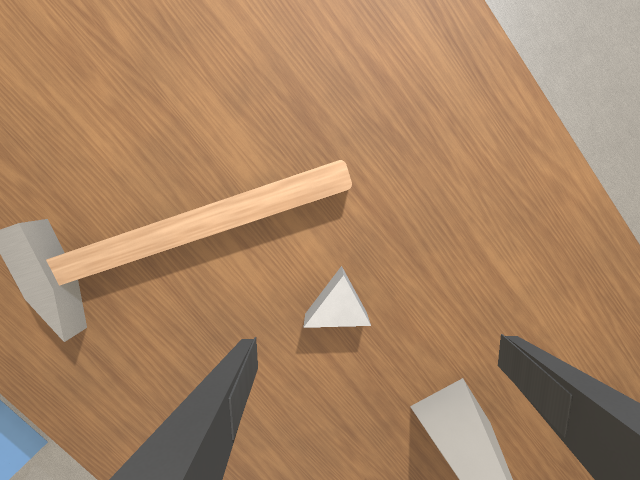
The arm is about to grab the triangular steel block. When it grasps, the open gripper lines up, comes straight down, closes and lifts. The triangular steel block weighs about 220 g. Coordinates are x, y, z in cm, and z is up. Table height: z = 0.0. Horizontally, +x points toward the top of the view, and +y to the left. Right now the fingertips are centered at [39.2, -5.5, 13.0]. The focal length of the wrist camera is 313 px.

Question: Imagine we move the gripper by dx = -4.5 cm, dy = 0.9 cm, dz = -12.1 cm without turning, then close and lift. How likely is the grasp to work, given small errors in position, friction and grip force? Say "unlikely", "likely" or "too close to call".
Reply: likely
